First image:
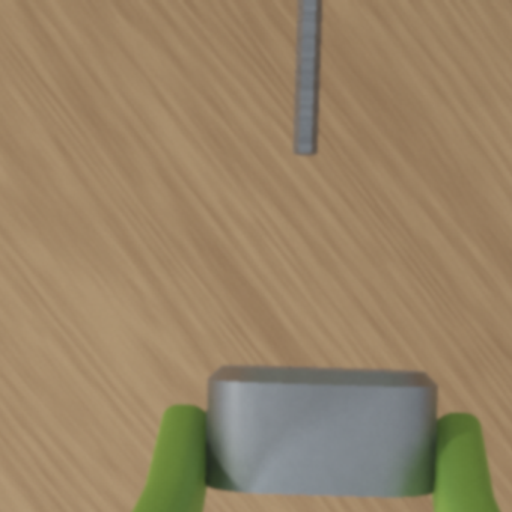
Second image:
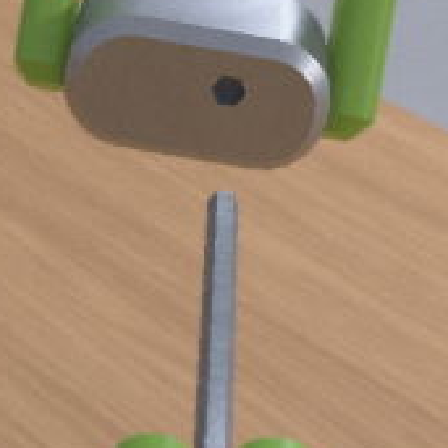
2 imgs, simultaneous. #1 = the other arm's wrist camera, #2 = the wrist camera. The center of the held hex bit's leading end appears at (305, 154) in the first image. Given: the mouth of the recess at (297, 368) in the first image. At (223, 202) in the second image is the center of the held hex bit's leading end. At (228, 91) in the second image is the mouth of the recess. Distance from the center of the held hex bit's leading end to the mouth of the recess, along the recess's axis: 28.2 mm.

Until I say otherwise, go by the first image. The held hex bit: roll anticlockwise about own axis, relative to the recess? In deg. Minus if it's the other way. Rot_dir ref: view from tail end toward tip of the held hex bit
0

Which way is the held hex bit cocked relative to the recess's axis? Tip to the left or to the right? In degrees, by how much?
0 degrees

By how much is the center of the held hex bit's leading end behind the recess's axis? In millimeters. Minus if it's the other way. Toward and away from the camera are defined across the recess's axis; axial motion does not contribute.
0.1

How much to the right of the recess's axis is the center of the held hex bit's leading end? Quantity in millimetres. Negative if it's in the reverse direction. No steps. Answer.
0.2
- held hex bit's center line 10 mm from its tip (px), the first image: (307, 77)
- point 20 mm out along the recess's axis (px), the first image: (301, 217)
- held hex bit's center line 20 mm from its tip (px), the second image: (219, 299)
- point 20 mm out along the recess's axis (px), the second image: (226, 167)
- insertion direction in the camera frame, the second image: [0.05, -0.56, 0.83]
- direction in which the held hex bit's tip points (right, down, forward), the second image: [0.06, -0.56, 0.83]
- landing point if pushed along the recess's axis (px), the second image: (226, 91)
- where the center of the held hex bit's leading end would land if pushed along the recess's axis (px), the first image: (299, 368)
